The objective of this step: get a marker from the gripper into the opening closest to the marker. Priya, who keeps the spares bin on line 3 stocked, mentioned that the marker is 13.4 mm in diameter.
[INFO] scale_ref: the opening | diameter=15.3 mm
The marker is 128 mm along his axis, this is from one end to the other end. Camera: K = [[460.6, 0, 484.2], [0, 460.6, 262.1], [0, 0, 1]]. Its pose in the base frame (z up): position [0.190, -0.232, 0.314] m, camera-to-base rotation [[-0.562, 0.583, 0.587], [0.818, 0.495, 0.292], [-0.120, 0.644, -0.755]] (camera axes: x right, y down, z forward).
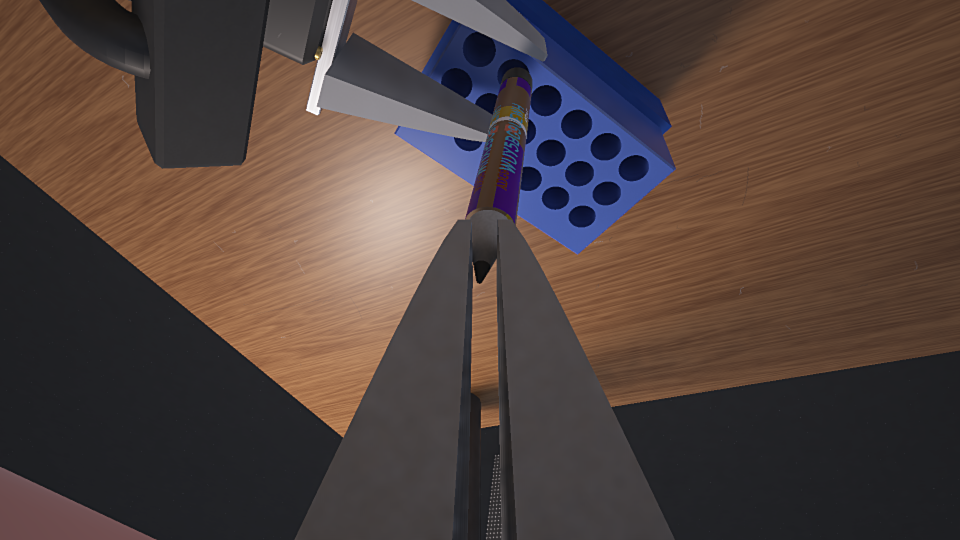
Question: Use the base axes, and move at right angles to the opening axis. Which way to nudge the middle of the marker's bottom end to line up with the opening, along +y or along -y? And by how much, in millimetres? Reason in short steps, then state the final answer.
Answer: Move right ≈ -2.3 mm, along [-0.43, 0.90, 0.00]
Move to the far side ≈ 3.9 mm, along [0.90, 0.43, 0.00]
y: -2.3 × 0.9 + 3.9 × 0.43 = -0.4 mm
Final answer: -y, 0.4 mm
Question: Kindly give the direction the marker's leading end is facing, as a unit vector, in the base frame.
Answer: [0.00, 0.00, -1.00]
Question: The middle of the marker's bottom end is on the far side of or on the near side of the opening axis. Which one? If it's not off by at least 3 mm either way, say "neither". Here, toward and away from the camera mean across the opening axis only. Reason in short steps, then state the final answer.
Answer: Leading end at (517, 82), opening at (513, 76)
Gap along the axis ≈ 18.6 mm
Pushed straight in, it lands at (520, 68)
Its miss has a component of 8.7 px to the near side
Scale that way ≈ 2.21 px/mm
Offset = 8.7 / 2.21 = 3.9 mm
Final answer: Near side
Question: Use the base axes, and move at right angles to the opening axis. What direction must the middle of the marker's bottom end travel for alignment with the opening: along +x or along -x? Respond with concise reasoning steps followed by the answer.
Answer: Move right ≈ -2.3 mm, along [-0.43, 0.90, 0.00]
Move to the far side ≈ 3.9 mm, along [0.90, 0.43, 0.00]
x: -2.3 × -0.43 + 3.9 × 0.9 = 4.5 mm
Final answer: +x
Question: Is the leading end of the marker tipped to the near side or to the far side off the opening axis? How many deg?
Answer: 0°
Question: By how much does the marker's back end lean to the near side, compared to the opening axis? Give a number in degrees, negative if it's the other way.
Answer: 0
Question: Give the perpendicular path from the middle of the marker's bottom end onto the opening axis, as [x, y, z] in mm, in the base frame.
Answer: [4.5, -0.4, 0.0]
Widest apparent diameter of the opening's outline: 33 px
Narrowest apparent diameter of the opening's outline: 32 px
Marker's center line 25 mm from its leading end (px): (513, 104)
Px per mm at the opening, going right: 2.1
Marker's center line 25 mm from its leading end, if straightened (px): (513, 104)
